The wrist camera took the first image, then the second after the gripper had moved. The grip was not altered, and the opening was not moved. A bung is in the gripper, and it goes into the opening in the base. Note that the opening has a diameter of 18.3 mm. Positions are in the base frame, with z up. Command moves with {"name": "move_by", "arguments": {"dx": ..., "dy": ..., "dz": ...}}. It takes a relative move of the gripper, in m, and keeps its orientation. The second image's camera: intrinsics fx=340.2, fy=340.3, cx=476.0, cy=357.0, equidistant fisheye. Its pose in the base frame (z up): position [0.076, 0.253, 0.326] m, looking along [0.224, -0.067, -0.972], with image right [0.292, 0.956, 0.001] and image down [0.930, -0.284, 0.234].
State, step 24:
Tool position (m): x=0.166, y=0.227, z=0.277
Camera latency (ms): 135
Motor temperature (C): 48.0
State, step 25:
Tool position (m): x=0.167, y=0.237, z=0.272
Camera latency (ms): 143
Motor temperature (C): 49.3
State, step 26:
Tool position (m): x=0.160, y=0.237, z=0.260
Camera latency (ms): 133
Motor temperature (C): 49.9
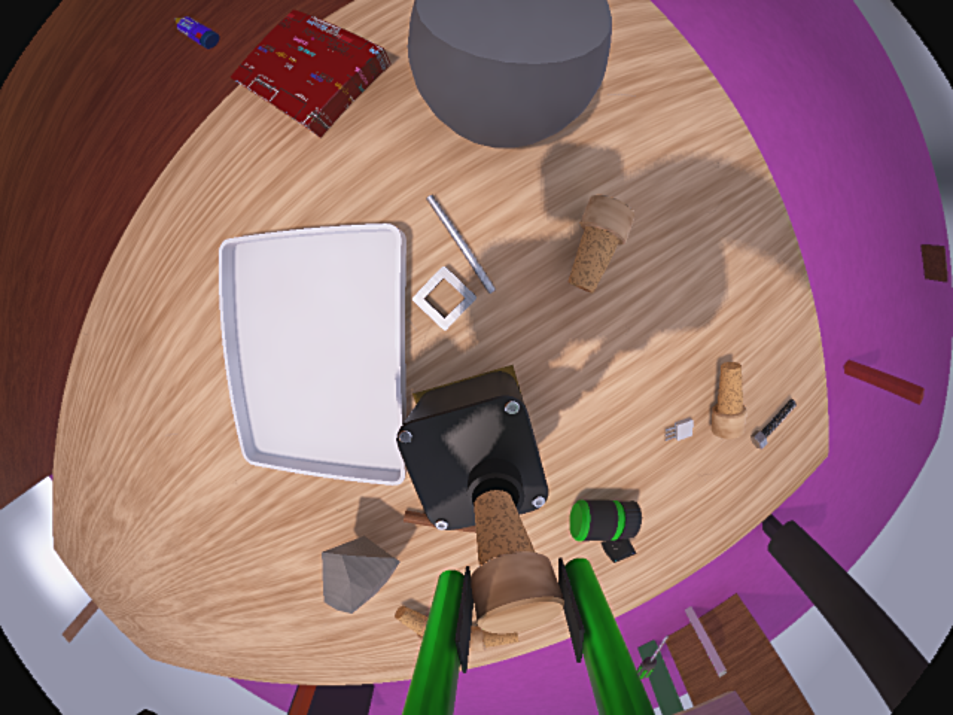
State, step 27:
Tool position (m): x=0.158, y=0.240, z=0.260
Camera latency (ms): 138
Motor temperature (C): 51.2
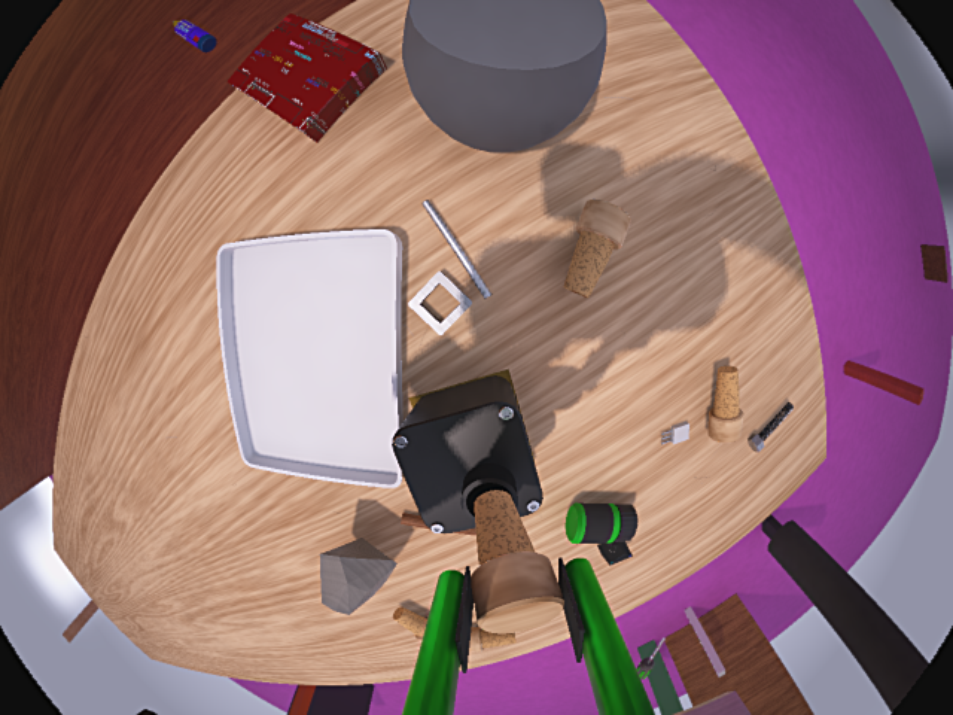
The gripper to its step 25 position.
{"name": "move_by", "arguments": {"dx": 0.009, "dy": -0.003, "dz": 0.012}}

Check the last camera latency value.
138 ms

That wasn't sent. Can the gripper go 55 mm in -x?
{"name": "move_by", "arguments": {"dx": -0.055, "dy": 0.000, "dz": 0.000}}
